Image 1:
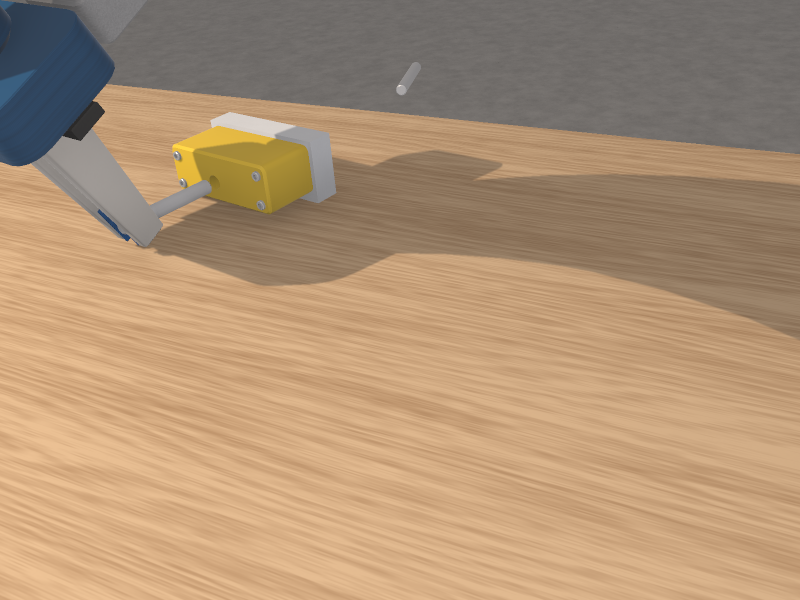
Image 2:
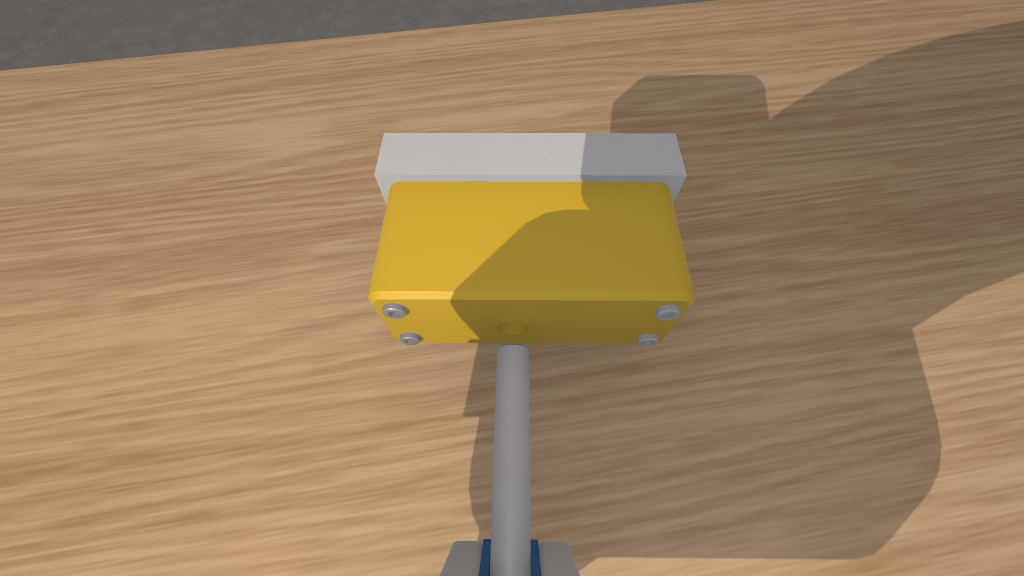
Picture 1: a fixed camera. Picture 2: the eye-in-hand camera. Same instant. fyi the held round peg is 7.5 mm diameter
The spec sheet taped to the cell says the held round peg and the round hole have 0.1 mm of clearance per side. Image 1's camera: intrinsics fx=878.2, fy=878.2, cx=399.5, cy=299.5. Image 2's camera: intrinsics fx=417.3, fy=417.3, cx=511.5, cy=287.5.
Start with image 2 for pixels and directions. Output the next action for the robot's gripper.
It's lined up and straight, so push it straight in.
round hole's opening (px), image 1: (214, 182)
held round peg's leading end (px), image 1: (207, 186)
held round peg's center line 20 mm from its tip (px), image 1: (177, 200)
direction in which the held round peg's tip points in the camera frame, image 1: [0.61, -0.45, 0.66]
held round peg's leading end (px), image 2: (512, 348)
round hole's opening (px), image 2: (513, 328)
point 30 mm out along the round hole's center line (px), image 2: (512, 462)
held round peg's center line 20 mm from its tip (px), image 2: (511, 437)
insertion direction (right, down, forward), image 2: [0.01, -0.87, 0.49]
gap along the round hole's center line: 5.0 mm
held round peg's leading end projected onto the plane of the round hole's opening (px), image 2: (513, 328)
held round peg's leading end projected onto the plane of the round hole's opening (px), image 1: (214, 182)
